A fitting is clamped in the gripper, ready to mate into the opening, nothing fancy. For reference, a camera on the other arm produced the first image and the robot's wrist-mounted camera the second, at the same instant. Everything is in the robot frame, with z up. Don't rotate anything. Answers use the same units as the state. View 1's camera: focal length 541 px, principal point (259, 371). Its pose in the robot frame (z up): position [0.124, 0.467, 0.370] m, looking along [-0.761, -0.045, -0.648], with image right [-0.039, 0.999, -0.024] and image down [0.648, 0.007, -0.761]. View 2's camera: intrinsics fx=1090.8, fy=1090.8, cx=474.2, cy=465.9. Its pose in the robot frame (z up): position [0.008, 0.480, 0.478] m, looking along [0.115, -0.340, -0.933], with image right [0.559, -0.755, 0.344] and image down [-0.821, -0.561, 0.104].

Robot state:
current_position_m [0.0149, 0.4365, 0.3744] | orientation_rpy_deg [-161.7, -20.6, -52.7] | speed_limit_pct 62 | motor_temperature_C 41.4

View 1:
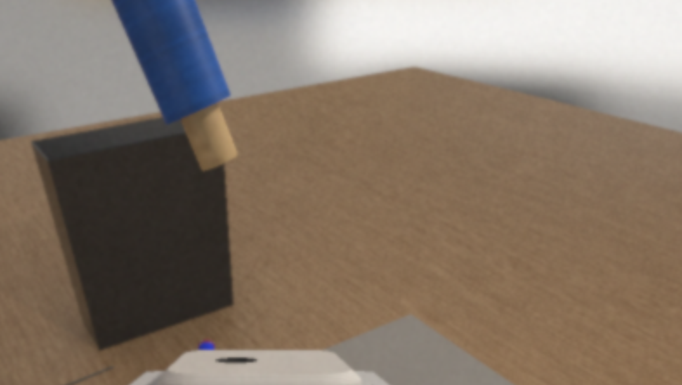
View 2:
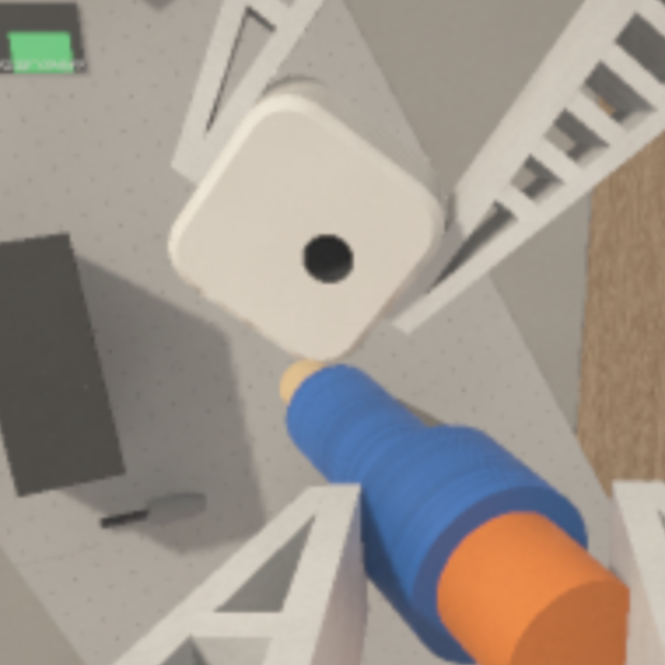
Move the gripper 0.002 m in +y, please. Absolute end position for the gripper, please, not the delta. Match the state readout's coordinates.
[0.0149, 0.4385, 0.3744]
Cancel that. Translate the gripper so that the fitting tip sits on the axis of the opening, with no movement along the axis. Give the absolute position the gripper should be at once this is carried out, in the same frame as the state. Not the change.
[0.0168, 0.4395, 0.3755]
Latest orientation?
[-161.7, -20.6, -52.7]
